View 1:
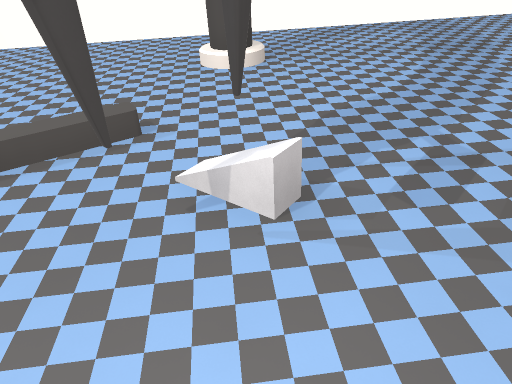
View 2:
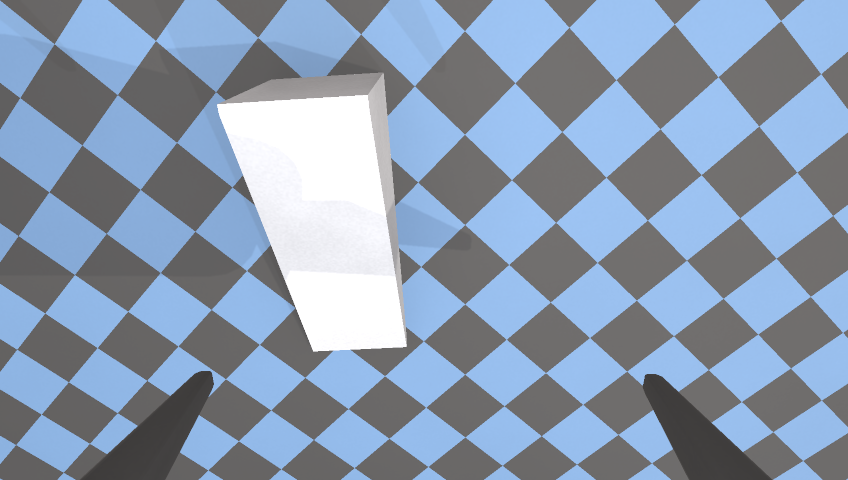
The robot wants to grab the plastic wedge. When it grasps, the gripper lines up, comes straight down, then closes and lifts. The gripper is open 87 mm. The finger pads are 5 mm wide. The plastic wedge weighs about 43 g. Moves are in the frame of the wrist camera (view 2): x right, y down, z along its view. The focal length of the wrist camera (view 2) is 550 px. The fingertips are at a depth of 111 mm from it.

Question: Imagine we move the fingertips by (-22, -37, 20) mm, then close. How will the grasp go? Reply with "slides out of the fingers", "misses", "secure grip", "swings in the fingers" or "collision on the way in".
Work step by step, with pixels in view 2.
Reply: Open fingertips: (151, 203) and (516, 205)
Their height above the table: 20 mm
Way in: clear.
The fingers overlap it by 9 mm from their tips.
Width at the pads: 28 mm
Once gripped, the pads press on it head-on.
Weight: about 43 g
Center of mass: (333, 199), 2 mm horizontally from the middle of where it's gripped
The pads can hold that.
Answer: secure grip

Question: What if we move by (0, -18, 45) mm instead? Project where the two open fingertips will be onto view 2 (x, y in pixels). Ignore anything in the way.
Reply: (274, 273) and (579, 275)

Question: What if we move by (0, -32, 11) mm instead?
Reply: (232, 221) and (623, 223)

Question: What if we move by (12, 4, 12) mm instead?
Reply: (287, 384) and (677, 387)
